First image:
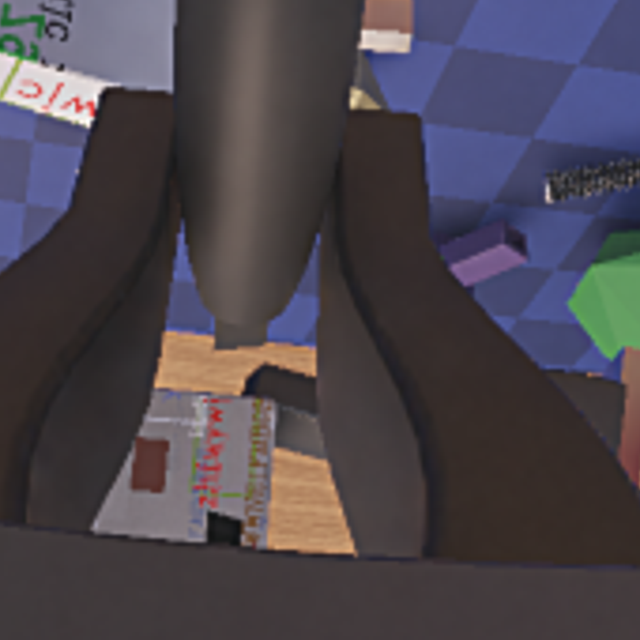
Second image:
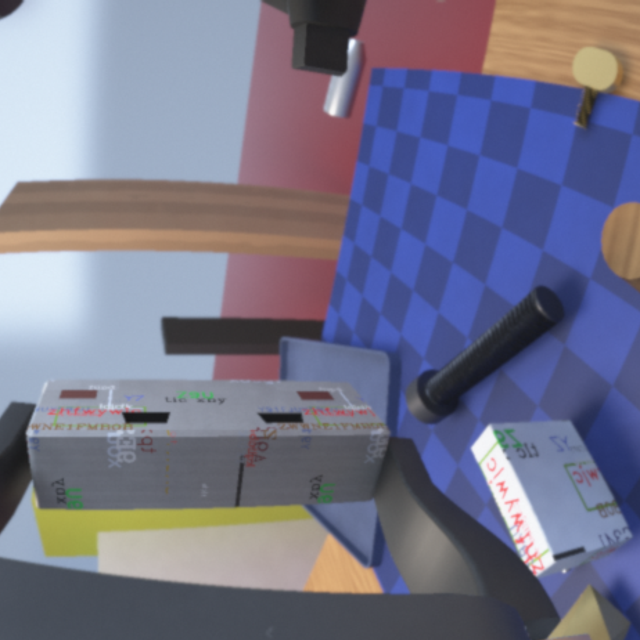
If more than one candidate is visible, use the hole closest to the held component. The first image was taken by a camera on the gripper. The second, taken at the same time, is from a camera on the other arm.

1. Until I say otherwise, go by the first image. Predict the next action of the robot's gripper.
It's lined up and straight, so slide it straight in.
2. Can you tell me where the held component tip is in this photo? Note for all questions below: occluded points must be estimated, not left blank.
(243, 308)
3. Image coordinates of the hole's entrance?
(222, 545)
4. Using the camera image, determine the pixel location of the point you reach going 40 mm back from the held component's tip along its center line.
(266, 40)
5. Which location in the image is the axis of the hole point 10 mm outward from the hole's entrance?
(224, 522)
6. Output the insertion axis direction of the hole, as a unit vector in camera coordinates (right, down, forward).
[-0.05, 0.64, 0.77]
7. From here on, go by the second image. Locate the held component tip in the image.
(321, 71)
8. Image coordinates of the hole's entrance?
(282, 417)
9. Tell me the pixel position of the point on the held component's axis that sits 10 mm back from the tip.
(324, 21)
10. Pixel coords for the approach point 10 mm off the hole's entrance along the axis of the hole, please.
(288, 374)
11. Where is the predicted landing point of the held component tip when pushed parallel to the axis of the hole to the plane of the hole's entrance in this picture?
(282, 417)
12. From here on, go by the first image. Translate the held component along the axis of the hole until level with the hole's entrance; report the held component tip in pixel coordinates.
(222, 545)
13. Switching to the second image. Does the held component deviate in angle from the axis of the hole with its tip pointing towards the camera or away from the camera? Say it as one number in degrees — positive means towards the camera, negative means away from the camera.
0
